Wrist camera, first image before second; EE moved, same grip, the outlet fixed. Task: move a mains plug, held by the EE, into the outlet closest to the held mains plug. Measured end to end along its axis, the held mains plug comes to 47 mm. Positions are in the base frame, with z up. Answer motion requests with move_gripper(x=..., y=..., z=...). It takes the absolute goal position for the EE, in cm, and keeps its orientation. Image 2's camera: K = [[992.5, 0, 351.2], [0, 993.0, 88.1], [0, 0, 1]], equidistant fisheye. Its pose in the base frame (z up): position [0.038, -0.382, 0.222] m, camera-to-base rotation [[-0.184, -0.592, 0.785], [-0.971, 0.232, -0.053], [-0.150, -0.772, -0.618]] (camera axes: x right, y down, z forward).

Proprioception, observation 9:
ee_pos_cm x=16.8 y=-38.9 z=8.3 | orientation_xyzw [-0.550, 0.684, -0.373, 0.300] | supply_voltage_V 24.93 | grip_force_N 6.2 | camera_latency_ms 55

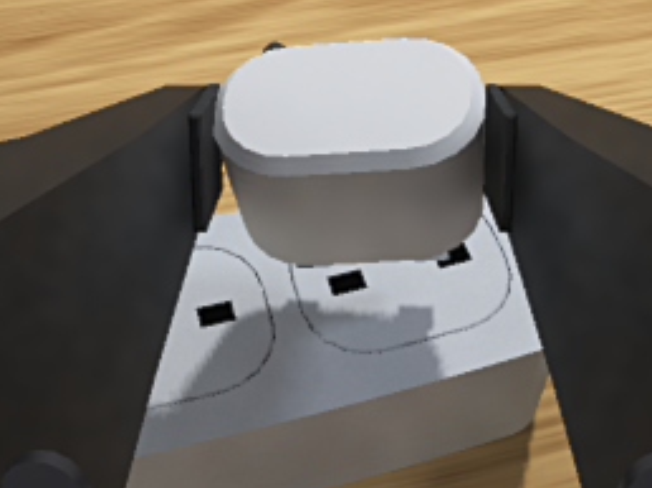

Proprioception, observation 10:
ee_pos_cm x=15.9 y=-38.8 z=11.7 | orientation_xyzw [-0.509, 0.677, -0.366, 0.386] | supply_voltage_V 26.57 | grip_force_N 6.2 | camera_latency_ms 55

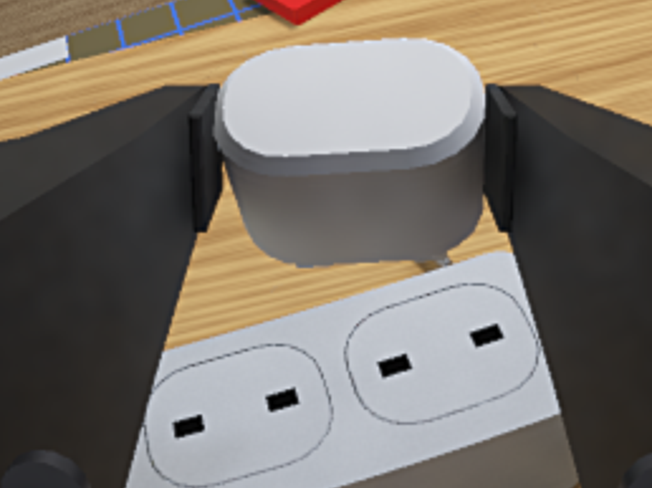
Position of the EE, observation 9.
x=16.8 y=-38.9 z=8.3
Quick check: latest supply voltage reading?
26.57 V
